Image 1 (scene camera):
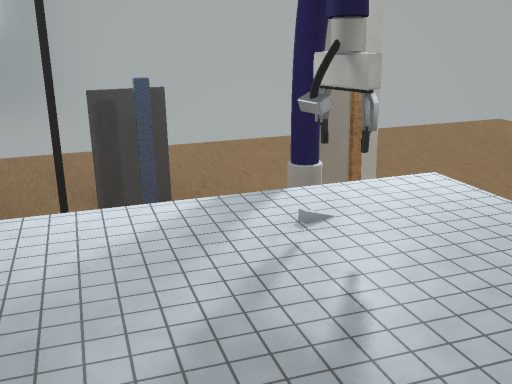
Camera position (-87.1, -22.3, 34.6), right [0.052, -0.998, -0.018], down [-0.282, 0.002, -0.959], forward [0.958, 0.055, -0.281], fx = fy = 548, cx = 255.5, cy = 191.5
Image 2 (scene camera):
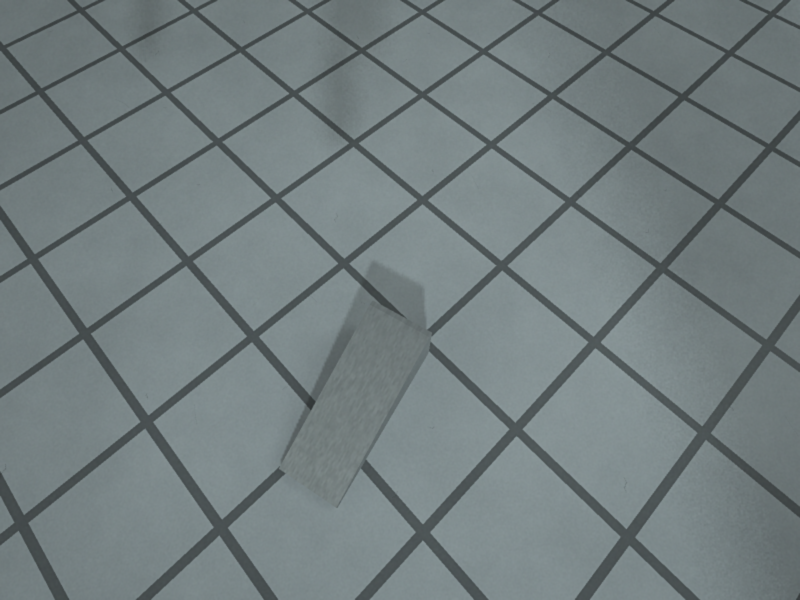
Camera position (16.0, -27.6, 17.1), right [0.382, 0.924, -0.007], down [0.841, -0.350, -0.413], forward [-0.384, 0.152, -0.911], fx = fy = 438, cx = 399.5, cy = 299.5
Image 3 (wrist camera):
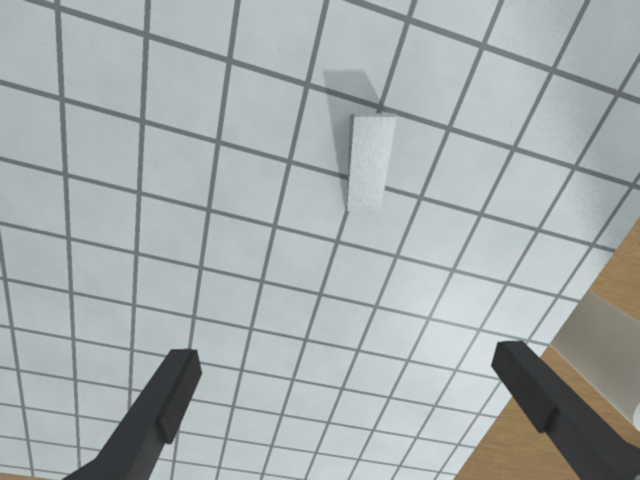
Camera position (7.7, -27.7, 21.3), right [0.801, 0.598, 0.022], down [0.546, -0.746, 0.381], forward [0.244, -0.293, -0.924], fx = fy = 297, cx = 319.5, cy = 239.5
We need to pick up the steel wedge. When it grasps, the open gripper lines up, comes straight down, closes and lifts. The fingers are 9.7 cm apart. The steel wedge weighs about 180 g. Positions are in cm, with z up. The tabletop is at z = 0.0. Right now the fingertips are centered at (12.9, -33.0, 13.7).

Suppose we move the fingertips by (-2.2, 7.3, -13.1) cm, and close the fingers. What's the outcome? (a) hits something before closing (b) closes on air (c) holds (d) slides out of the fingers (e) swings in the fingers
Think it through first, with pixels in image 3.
Open fingertips: (295, 121) and (444, 119)
Their height above the table: 0.6 cm
Way in: clear.
The fingers overlap it by 1.8 cm from their tips.
Width at the pads: 2.4 cm
Once gripped, the pads press on it head-on.
Weight: about 180 g
Center of mass: (368, 153), 2.2 cm horizontally from the middle of where it's gripped
The pads can hold that.
Answer: c
